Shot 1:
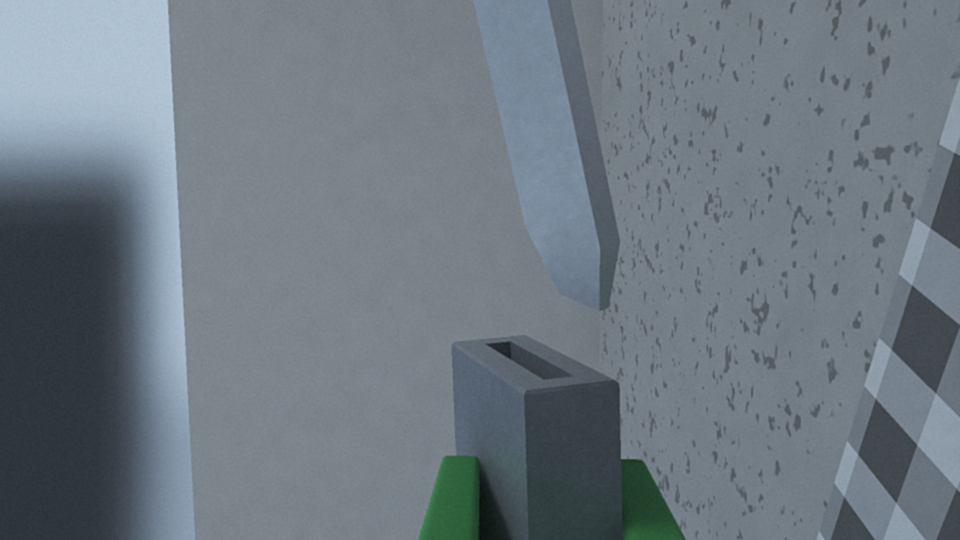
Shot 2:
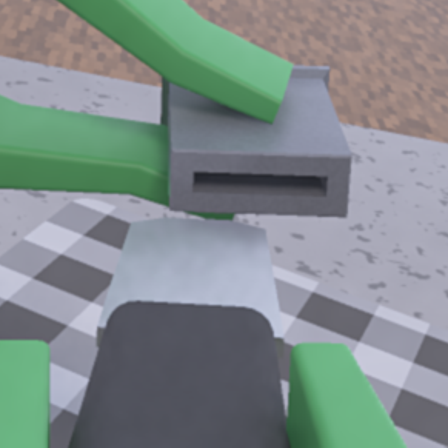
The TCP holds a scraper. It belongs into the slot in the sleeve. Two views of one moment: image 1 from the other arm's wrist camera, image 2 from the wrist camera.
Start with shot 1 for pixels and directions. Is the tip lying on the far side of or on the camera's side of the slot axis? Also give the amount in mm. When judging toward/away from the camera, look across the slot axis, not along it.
Camera's side, 8.3 mm
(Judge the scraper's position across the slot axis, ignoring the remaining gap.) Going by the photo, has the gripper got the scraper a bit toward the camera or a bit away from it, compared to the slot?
A bit toward the camera, 8.3 mm.
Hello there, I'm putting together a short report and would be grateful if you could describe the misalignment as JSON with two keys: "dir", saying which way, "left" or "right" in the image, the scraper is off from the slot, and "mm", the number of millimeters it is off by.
{"dir": "right", "mm": 7.1}
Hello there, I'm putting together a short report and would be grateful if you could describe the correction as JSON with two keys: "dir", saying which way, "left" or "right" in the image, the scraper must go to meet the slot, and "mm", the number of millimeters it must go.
{"dir": "left", "mm": 7.1}
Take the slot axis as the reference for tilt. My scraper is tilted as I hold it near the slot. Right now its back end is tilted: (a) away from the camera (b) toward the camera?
b
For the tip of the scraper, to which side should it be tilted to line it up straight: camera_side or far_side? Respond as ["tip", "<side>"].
["tip", "camera_side"]
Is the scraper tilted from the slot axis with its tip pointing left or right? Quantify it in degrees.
Right, 10.8 degrees
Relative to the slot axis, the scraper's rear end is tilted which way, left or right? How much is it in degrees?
Left, 10.8 degrees
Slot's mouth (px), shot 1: (525, 358)
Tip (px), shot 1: (582, 300)
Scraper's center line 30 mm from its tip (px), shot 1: (524, 35)
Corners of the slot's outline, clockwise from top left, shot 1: (484, 343), (510, 341), (574, 376), (543, 379)
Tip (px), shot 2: (198, 222)
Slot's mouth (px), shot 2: (259, 184)
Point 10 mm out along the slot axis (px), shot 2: (264, 208)
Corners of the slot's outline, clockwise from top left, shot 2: (193, 171), (327, 176), (326, 197), (192, 192)
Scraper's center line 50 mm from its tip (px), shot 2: (192, 304)
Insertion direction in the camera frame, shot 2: [0.07, -0.28, 0.96]
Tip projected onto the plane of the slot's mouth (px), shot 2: (197, 201)
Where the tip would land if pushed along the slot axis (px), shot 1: (584, 373)
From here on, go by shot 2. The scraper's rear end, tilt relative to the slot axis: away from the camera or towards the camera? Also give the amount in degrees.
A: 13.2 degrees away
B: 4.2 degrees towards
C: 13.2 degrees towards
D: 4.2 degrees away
C
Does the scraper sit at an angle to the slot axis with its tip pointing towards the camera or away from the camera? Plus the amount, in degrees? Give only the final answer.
Away, 13.2 degrees
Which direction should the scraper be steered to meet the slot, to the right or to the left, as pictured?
It should be steered to the right.
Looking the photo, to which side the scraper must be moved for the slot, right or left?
Right
